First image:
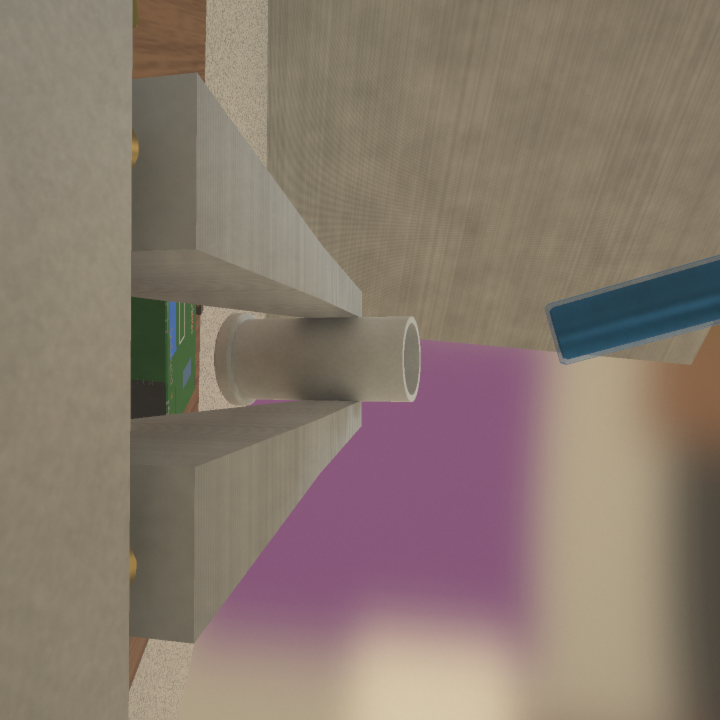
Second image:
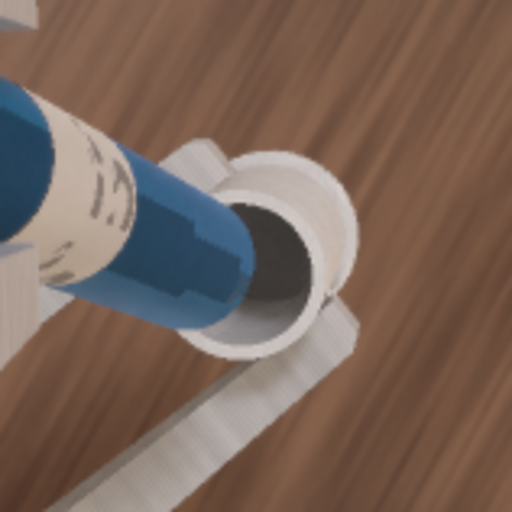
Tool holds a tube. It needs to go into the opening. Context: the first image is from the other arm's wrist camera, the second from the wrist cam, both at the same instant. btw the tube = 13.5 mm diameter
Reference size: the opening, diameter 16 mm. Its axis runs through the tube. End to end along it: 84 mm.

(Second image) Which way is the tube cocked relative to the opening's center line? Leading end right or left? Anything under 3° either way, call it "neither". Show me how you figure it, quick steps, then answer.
Leading end at (189, 263)
50 mm back along its center line: (25, 188)
If it were straight, that would be at (113, 337)
The difference has a component of 93.0 px left
At about 12.72 px/mm, that's 93.0 / 12.72 = 7.3 mm
Its tail end leans asin(7.3 / 50) = 8° that way, so its leading end points right
=> right
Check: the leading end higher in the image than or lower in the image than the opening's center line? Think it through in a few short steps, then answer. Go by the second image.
Leading end at (189, 263), opening at (240, 275)
Gap along the axis ≈ 30.0 mm
Pushed straight in, it lands at (221, 232)
Its miss has a component of 42.4 px up in the image
Scale that way ≈ 8.96 px/mm
Offset = 42.4 / 8.96 = 4.7 mm
=> higher
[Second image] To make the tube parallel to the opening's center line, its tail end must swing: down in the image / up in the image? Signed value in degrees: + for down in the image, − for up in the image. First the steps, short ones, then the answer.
Leading end at (189, 263)
50 mm back along its center line: (25, 188)
If it were straight, that would be at (113, 337)
The difference has a component of 143.9 px up in the image
At about 12.73 px/mm, that's 143.9 / 12.73 = 11.3 mm
Its tail end leans asin(11.3 / 50) = 13° that way, so its leading end points down in the image
=> 13
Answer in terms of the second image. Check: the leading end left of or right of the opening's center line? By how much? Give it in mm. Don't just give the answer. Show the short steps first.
Leading end at (189, 263), opening at (240, 275)
Gap along the axis ≈ 30.0 mm
Pushed straight in, it lands at (221, 232)
Its miss has a component of 19.0 px left
Scale that way ≈ 9.05 px/mm
Offset = 19.0 / 9.05 = 2.1 mm
=> 2.1 mm left
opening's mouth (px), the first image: (412, 359)
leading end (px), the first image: (552, 335)
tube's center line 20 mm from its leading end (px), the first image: (649, 308)
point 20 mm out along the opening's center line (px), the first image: (503, 359)
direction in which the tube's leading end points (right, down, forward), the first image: [-0.93, 0.27, 0.24]
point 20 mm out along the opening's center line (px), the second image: (221, 298)
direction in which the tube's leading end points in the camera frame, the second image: [0.31, 0.15, 0.94]
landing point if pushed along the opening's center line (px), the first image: (413, 336)
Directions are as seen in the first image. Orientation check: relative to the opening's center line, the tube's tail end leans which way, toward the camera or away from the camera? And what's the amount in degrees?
2° away
